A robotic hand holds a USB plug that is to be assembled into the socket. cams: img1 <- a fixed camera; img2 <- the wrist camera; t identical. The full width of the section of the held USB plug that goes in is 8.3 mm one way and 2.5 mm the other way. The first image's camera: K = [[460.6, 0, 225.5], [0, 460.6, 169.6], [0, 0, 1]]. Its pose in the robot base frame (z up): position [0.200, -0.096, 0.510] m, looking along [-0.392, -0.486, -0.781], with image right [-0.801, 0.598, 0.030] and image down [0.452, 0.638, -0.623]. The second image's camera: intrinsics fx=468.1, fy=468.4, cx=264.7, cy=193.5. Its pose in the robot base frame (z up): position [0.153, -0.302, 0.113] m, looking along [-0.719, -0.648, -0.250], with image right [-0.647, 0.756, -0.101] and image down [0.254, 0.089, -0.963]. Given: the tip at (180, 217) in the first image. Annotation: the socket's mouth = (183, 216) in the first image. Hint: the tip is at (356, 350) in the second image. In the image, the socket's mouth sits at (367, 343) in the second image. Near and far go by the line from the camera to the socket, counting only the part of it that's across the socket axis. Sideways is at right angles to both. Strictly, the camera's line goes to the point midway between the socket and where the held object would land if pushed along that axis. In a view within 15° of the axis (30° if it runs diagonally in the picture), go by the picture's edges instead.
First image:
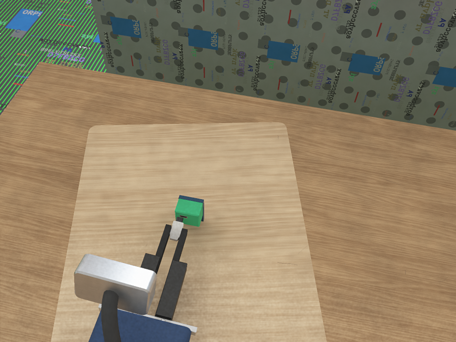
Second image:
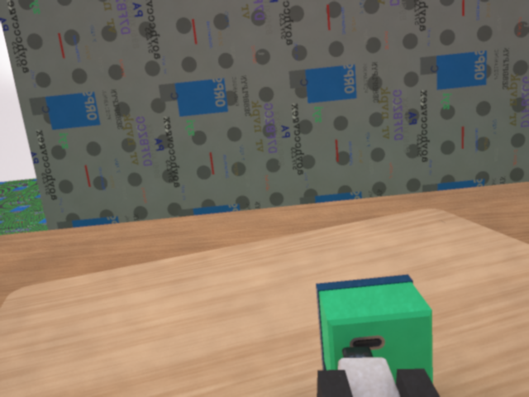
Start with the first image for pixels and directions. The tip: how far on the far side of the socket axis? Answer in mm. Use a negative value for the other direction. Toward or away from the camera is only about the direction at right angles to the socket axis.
1.3
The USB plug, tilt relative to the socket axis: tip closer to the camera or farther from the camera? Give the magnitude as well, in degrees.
5.1 degrees closer
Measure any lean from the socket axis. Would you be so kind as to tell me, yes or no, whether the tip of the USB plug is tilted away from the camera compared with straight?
No
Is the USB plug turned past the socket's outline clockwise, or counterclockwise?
clockwise
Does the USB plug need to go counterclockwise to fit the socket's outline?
Yes
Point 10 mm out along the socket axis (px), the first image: (181, 223)
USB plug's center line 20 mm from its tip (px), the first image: (175, 232)
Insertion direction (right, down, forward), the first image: [0.20, -0.76, 0.62]
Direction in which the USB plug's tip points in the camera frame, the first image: [0.21, -0.81, 0.54]
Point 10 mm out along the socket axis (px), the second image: (375, 364)
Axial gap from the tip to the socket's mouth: 1.8 mm
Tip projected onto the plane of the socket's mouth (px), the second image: (354, 346)
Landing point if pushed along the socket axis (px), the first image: (180, 216)
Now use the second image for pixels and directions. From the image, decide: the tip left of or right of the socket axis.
Left
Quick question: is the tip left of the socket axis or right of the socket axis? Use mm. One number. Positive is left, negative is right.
3.7
